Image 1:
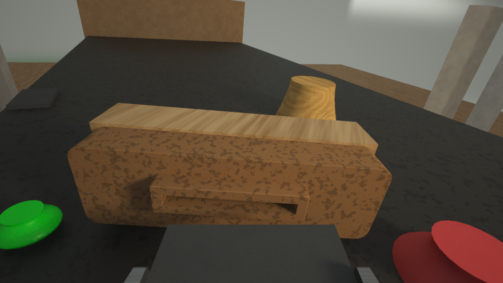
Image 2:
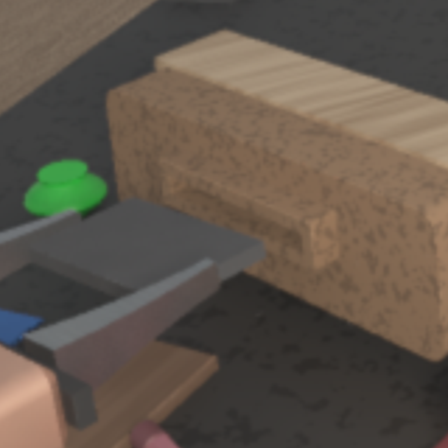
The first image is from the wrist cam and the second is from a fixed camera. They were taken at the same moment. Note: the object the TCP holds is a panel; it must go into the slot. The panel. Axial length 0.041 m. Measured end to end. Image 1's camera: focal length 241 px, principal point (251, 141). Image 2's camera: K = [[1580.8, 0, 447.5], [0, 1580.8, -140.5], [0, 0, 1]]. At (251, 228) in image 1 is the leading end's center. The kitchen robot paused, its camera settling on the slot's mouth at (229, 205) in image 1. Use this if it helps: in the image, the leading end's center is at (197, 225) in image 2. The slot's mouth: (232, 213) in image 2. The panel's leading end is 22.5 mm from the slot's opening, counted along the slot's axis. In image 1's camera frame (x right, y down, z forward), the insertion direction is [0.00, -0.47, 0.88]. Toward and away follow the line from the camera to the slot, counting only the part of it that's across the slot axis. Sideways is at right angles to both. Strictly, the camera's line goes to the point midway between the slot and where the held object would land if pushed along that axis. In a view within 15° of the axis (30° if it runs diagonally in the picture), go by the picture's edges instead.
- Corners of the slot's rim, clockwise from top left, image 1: (160, 195), (298, 204), (295, 214), (161, 205)

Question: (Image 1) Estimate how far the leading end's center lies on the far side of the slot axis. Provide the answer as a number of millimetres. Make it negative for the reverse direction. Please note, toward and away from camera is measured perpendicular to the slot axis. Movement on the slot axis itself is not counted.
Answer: -9

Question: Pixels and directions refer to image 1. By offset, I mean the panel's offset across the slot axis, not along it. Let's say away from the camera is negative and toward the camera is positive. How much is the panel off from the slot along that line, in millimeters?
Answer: +9 mm
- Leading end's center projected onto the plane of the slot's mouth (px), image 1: (251, 193)
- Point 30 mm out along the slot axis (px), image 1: (223, 257)
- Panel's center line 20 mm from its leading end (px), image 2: (146, 250)
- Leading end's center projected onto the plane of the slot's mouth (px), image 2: (250, 198)
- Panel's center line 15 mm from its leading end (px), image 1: (251, 261)
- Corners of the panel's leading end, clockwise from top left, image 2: (133, 196), (264, 240), (266, 256), (136, 211)
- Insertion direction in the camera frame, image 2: [0.68, -0.24, 0.70]
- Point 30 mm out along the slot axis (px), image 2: (161, 249)
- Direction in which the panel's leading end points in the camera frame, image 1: [0.00, -0.47, 0.88]

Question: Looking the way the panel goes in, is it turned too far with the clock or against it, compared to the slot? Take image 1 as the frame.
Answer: Against it
